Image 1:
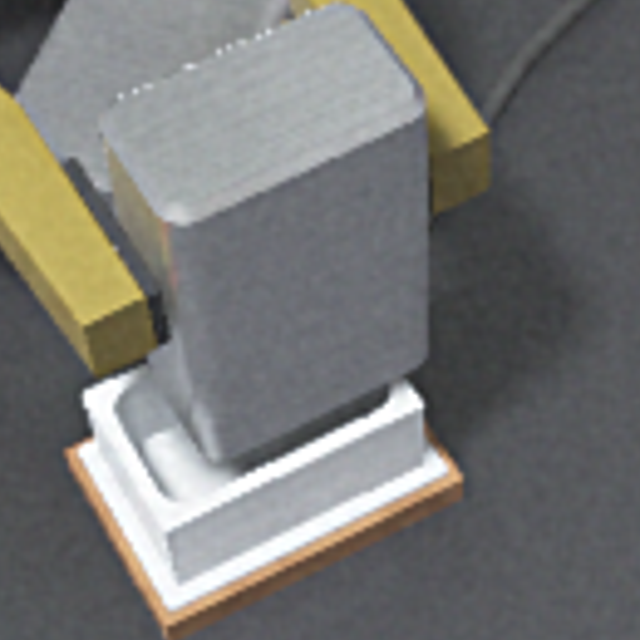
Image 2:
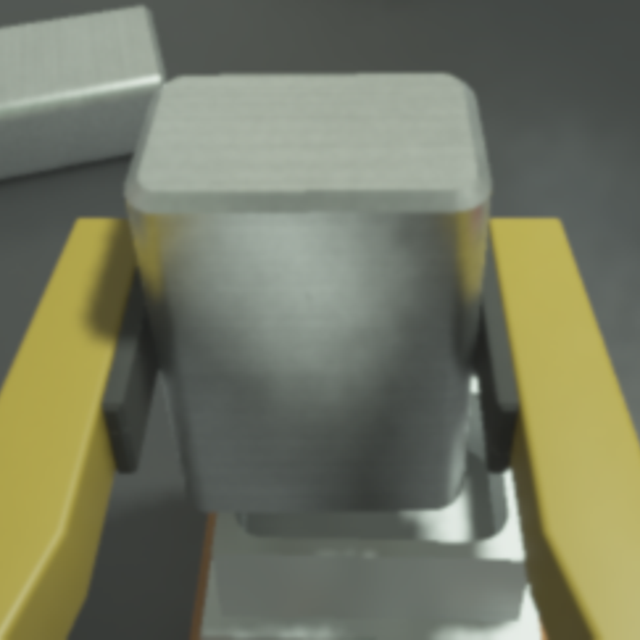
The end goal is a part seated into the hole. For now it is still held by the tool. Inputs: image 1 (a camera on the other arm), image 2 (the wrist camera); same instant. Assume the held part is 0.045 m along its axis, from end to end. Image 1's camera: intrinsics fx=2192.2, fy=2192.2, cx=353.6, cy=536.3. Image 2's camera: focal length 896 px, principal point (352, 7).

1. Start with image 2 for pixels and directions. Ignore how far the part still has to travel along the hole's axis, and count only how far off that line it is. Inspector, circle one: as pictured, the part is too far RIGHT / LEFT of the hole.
Left
